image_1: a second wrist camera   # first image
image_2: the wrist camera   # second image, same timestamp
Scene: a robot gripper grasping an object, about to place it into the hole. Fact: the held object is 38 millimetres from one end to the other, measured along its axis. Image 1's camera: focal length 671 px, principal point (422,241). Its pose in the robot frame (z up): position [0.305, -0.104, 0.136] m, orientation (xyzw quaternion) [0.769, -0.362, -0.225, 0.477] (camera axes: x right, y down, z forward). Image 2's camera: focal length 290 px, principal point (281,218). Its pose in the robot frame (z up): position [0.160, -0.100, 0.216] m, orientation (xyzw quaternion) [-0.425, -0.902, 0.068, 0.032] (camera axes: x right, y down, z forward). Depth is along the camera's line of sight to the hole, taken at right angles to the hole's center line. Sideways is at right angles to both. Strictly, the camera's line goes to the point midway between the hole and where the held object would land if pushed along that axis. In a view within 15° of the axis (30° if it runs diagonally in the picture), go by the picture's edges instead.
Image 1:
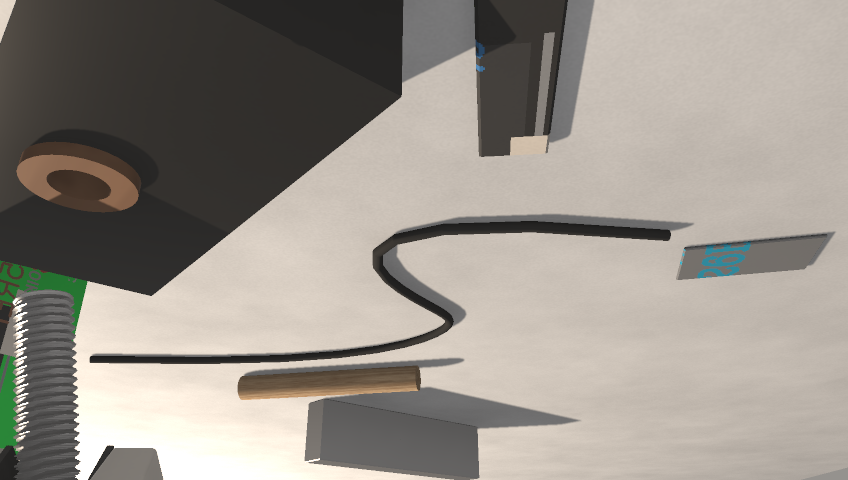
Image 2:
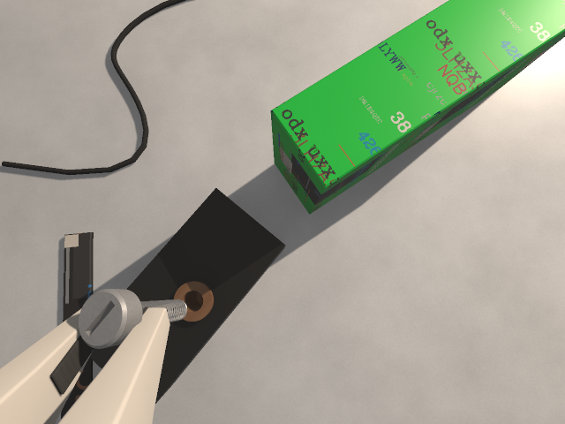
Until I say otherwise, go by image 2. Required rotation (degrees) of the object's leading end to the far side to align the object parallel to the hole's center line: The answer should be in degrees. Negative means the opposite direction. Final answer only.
9.4
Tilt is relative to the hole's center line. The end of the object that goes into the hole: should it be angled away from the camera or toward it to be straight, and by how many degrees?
Away from the camera, 9.4°
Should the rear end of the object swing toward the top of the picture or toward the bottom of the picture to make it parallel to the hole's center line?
down
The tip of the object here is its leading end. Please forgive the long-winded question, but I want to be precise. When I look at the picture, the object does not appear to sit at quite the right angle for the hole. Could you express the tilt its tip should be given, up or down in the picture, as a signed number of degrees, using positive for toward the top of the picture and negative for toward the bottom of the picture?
+10.1°
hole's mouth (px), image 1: (79,185)
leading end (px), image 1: (43,298)
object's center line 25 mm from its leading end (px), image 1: (48,474)
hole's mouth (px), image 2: (192,301)
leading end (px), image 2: (178,310)
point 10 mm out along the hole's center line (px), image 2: (185,304)
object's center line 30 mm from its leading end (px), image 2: (121,316)
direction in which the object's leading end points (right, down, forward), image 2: [0.22, 0.24, 0.95]
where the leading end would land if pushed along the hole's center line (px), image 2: (193,303)
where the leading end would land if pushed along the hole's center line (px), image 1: (74,183)
